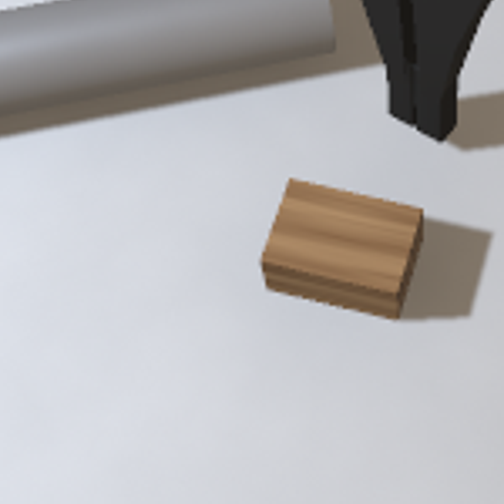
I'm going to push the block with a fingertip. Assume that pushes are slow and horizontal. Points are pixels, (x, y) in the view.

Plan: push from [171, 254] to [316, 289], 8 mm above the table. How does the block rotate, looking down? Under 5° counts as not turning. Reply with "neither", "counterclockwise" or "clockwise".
counterclockwise
